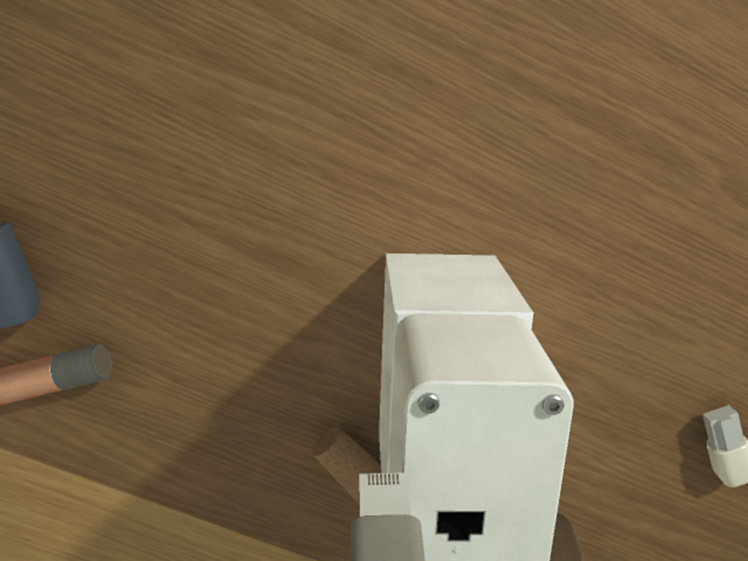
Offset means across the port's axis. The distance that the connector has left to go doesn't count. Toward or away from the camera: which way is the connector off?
Toward the camera

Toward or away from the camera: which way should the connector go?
Away from the camera

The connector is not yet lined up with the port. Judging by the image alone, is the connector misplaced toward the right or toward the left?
Toward the left

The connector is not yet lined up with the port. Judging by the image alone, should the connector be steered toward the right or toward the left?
Toward the right

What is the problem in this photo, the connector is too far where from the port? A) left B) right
A

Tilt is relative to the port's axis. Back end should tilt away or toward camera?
toward
